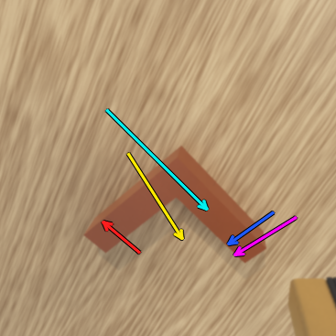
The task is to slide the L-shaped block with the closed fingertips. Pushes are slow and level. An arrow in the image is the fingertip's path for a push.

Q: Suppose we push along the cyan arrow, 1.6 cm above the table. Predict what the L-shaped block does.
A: It slides, and turns clockwise by about 40° (seen from above).
